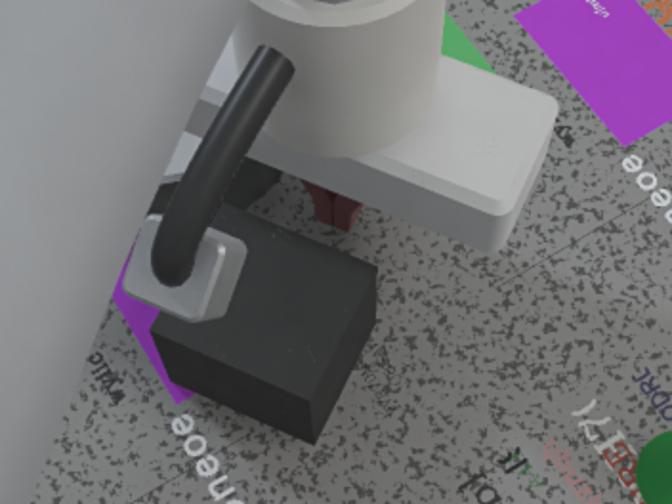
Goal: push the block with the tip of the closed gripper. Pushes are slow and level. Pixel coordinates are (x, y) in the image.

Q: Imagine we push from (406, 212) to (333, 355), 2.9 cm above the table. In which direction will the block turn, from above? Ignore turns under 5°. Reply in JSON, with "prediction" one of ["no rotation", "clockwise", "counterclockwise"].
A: {"prediction": "clockwise"}
